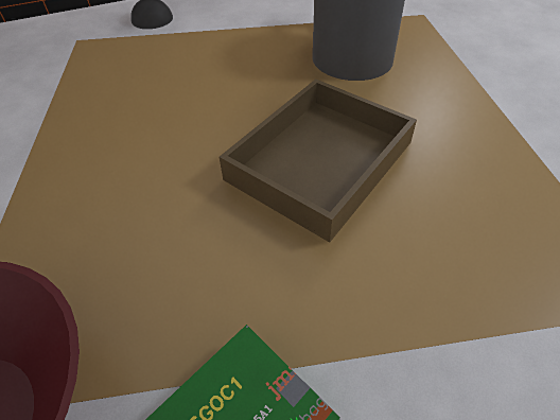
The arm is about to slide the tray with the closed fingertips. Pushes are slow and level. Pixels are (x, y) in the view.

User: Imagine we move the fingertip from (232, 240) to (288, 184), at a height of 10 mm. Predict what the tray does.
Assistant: It slides along with almost no turn.
